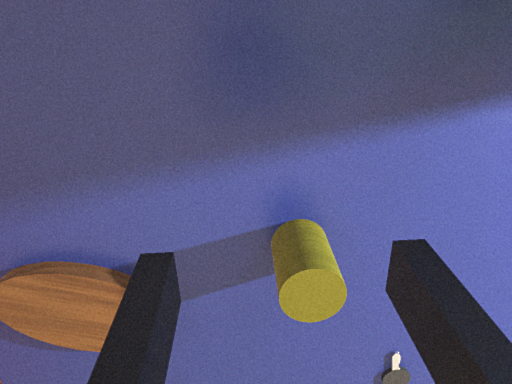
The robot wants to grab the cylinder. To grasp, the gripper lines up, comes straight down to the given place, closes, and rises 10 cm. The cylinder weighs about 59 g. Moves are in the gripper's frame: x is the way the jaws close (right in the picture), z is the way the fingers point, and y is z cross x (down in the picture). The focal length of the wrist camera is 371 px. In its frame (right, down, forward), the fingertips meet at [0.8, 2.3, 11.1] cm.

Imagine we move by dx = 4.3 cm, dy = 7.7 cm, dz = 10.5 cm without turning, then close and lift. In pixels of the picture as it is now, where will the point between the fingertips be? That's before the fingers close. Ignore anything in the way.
[332, 262]

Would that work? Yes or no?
No

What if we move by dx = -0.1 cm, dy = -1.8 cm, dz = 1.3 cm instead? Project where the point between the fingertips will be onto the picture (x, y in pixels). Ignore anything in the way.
[275, 198]

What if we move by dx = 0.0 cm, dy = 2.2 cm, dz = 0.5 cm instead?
[282, 314]

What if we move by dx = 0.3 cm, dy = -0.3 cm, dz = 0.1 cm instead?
[292, 260]

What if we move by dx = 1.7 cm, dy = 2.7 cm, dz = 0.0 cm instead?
[334, 333]

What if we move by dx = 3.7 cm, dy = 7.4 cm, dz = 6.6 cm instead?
[336, 301]

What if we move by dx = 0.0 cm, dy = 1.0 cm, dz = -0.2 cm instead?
[284, 302]

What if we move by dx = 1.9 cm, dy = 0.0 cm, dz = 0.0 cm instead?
[346, 267]

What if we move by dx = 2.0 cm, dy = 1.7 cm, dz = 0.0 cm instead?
[346, 309]
